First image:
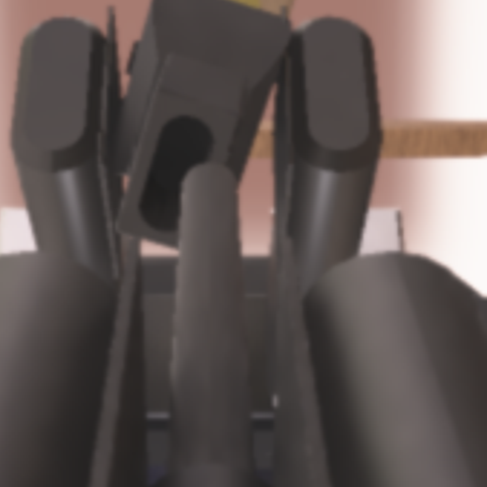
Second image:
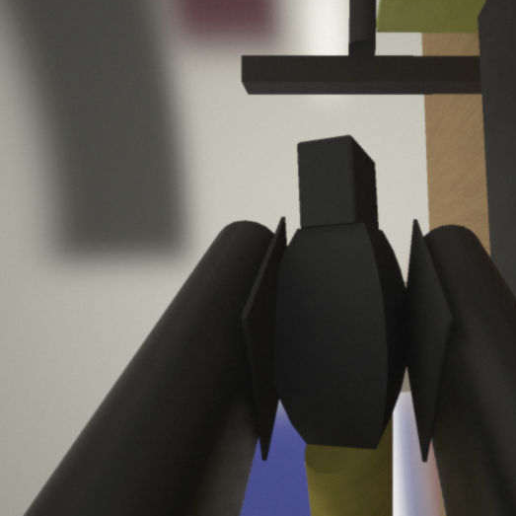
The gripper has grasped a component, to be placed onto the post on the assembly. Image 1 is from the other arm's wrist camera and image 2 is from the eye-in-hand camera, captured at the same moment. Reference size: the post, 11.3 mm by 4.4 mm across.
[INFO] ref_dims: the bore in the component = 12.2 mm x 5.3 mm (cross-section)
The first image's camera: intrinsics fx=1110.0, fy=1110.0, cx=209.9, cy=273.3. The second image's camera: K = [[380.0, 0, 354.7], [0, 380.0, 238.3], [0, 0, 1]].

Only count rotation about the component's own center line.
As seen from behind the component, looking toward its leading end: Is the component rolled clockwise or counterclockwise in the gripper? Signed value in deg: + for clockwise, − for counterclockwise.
-17
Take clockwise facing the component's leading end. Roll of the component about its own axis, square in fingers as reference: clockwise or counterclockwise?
clockwise
